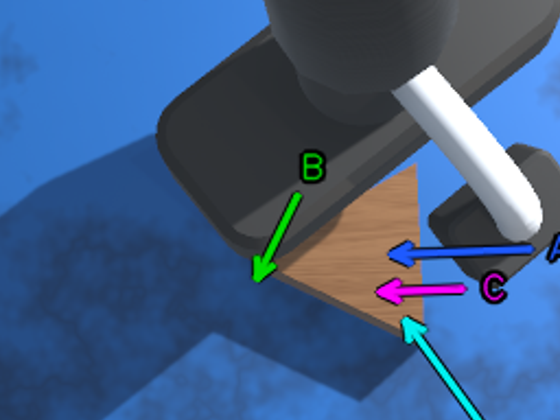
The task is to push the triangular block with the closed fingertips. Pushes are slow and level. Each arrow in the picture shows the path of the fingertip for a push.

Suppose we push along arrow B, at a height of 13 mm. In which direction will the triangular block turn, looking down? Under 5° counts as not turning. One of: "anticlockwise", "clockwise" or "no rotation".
anticlockwise
